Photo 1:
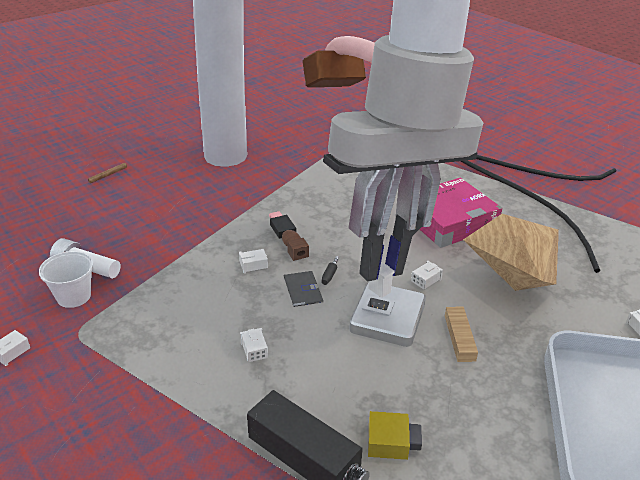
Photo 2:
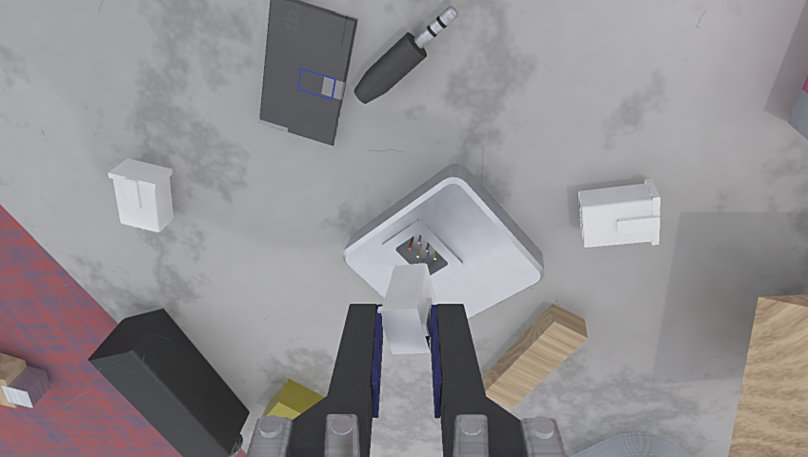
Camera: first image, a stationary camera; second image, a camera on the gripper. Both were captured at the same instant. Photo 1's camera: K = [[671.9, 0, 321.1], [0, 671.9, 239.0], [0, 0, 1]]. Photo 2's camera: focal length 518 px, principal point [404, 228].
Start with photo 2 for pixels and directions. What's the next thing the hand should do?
Roll the grasped object 28.8 degrees anticlockwise, as seen from its tail end. Then slide it straight in.

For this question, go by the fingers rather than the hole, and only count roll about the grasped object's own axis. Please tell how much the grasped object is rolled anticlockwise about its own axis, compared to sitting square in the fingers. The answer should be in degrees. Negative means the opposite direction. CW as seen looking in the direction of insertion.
13.7
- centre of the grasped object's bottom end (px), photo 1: [379, 290]
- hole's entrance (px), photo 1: [378, 304]
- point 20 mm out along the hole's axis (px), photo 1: [380, 284]
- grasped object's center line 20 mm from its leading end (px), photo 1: [381, 270]
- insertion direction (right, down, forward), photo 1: [-0.02, 0.81, 0.59]
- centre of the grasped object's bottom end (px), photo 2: [415, 283]
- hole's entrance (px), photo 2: [421, 256]
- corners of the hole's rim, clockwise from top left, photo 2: [394, 249], [418, 232], [449, 264], [424, 278]
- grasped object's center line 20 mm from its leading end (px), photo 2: [405, 327]
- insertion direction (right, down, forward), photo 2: [0.16, -0.55, 0.82]
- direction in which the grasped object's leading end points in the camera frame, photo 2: [0.16, -0.55, 0.82]
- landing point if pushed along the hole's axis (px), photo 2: [421, 256]
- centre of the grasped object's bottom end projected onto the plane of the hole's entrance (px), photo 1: [378, 304]
